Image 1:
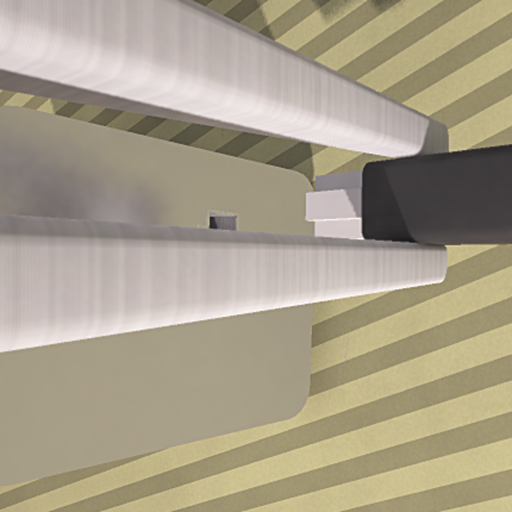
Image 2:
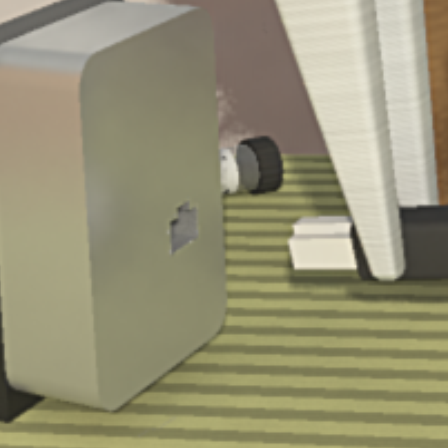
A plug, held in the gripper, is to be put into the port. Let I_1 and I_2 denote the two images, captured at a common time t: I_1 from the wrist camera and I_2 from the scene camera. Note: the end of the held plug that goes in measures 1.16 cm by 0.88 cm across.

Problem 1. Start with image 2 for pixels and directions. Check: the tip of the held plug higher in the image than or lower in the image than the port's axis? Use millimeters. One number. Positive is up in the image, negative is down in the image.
+0.5
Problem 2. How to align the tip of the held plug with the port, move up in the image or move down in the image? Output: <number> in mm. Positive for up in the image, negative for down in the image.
-0.5
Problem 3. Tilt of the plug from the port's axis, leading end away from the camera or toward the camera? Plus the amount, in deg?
4° away
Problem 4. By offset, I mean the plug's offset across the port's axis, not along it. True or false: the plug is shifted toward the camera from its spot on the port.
False
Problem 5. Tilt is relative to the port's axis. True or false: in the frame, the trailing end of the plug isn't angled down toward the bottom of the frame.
True
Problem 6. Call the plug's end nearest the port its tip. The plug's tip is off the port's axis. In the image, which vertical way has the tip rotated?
Down
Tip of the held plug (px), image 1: (327, 209)
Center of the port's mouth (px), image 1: (222, 244)
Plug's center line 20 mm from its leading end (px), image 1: (407, 203)
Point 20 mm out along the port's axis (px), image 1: (297, 244)
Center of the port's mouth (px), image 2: (183, 229)
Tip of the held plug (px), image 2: (302, 245)
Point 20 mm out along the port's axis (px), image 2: (265, 242)
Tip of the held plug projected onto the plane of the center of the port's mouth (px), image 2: (198, 229)
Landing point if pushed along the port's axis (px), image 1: (231, 212)
